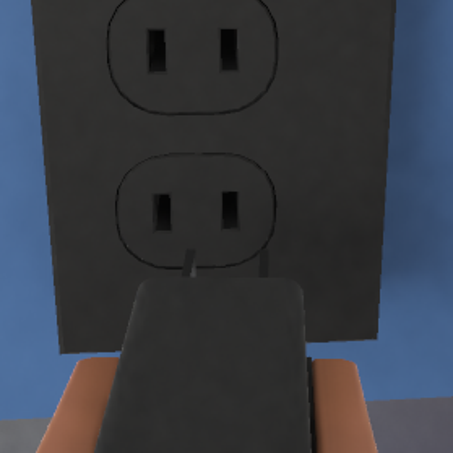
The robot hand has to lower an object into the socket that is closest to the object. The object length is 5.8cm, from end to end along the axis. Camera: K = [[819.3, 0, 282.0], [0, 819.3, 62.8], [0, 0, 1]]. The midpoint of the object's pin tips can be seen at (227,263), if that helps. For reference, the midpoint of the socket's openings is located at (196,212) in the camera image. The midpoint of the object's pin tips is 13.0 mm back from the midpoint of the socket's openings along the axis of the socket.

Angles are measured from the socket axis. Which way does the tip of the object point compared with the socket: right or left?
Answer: Right

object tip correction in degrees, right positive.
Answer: -5

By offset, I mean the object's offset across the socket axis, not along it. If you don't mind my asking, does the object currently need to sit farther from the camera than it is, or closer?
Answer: closer

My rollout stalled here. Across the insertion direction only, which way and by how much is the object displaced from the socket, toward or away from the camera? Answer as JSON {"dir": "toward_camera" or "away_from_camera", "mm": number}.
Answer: {"dir": "away_from_camera", "mm": 3.3}

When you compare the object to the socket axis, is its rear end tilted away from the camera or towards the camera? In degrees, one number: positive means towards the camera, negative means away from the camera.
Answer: -2

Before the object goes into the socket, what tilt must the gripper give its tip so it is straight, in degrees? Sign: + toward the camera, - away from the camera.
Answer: -2°

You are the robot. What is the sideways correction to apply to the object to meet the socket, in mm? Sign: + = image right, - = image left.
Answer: -5.5 mm
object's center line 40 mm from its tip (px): (210,437)
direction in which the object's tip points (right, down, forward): [-0.01, -0.33, 0.94]
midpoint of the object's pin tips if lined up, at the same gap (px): (195,247)
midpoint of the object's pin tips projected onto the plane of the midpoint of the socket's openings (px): (226,227)
